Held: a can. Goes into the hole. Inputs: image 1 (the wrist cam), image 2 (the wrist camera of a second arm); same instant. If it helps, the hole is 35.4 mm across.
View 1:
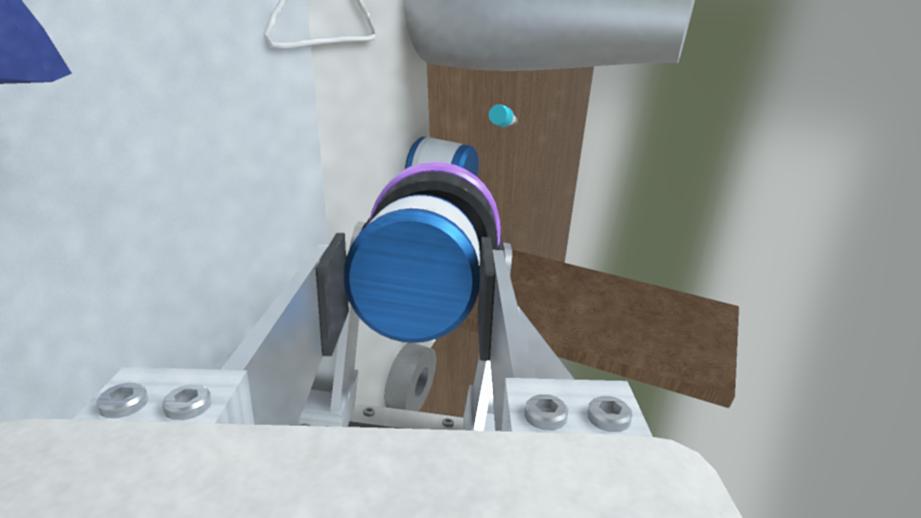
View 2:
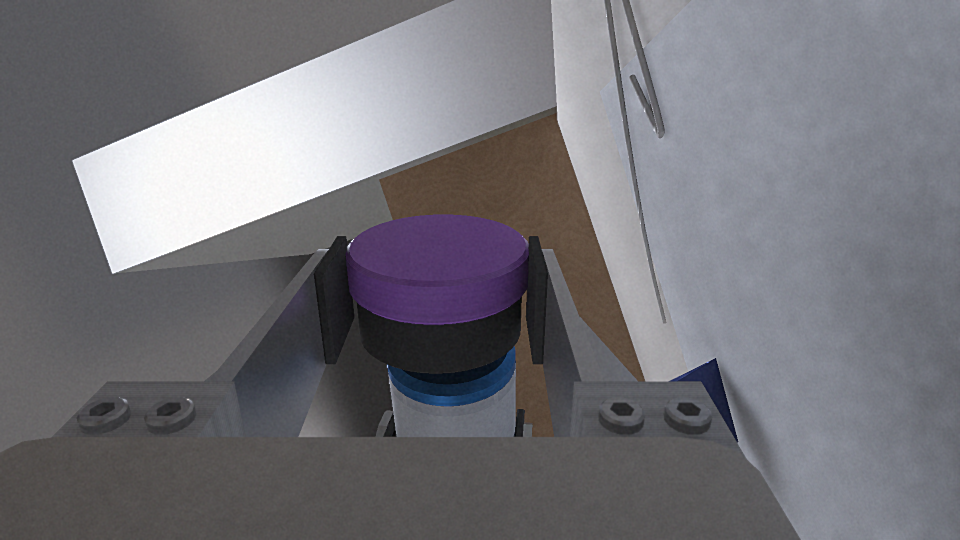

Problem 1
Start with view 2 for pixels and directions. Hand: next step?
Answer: Tilt the can's tail end 5° nearer to the camera, pivoting on its leading end. Move the can 2.5 mm to the left. Then push it straight in.
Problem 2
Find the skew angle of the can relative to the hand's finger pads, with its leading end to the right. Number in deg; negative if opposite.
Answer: -1
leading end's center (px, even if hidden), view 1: (422, 249)
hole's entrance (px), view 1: (432, 244)
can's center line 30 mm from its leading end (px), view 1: (412, 276)
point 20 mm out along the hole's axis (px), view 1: (428, 266)
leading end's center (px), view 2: (451, 346)
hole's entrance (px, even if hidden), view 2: (441, 328)
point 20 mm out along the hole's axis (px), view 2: (443, 391)
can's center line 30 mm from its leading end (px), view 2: (456, 430)
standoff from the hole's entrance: 5.5 mm
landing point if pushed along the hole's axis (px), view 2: (450, 328)
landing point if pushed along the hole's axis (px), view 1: (424, 244)
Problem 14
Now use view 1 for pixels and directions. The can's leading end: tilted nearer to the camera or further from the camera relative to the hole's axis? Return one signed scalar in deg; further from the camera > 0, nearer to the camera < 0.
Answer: 5
